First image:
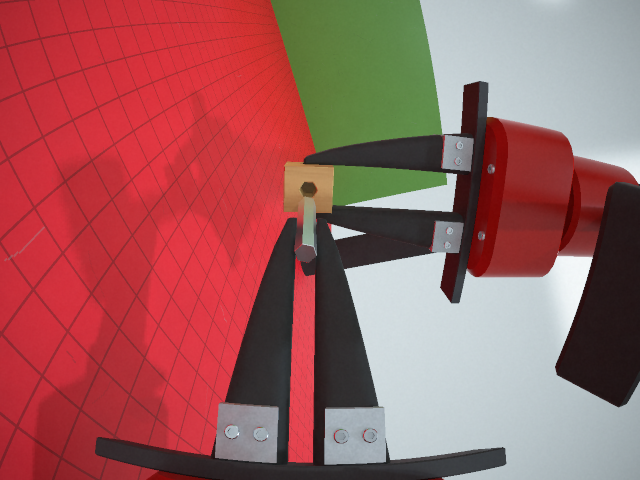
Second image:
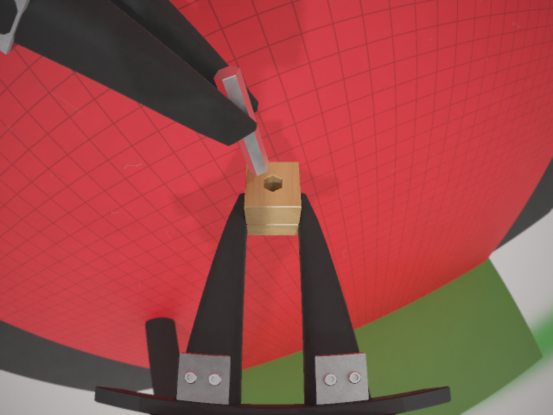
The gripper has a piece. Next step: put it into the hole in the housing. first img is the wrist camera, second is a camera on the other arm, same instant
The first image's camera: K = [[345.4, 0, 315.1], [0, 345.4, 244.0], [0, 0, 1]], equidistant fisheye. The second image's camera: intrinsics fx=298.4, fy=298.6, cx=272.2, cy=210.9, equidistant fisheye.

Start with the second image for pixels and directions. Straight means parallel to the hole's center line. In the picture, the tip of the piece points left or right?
right
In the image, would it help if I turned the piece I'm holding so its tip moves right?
No
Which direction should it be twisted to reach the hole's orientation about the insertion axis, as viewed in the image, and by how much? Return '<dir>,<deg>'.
counterclockwise,12
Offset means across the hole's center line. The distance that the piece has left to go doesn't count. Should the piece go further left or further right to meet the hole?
right
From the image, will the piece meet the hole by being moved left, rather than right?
No
